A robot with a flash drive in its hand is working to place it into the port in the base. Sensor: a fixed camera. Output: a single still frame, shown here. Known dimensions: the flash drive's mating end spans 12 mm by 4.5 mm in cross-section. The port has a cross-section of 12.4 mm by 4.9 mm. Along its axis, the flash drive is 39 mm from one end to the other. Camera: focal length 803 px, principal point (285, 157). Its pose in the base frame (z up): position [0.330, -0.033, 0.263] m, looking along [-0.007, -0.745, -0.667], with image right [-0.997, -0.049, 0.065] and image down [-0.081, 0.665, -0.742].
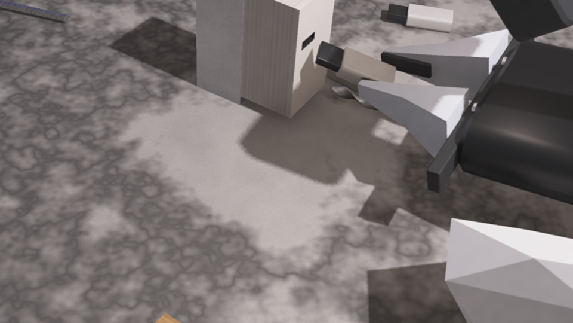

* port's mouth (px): (308, 40)
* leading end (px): (318, 51)
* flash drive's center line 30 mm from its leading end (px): (374, 74)
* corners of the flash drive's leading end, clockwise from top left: (322, 40), (318, 57), (314, 63), (318, 45)
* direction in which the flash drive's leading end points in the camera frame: [-0.92, -0.35, -0.17]
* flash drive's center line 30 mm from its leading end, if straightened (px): (373, 73)
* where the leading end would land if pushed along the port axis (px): (307, 47)
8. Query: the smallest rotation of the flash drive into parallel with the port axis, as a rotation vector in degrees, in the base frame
[9, 17, -24]
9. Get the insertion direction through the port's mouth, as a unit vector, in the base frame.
[0.88, -0.48, 0.00]
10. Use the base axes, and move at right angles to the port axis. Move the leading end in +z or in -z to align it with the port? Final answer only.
+z
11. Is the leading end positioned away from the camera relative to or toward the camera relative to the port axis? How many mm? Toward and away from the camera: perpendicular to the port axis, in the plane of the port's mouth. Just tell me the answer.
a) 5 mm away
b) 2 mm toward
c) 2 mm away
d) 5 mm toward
c
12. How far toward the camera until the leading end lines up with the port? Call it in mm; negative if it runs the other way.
2
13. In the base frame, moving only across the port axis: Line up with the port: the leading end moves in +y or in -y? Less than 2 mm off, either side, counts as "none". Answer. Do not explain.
none
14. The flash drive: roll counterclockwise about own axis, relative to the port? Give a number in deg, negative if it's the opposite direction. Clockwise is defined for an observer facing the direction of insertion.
9
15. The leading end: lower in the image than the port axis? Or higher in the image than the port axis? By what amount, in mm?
lower, 3 mm
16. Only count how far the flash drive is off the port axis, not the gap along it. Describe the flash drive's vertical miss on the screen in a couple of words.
Too far down
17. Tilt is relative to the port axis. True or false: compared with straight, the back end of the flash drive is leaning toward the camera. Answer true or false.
false
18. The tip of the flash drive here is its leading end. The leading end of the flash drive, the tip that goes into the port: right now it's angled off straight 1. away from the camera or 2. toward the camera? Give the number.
2
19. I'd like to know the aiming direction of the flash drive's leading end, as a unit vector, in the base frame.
[0.95, -0.06, 0.32]
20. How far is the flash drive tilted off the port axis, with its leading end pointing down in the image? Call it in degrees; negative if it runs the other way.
-1
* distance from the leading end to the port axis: 4 mm
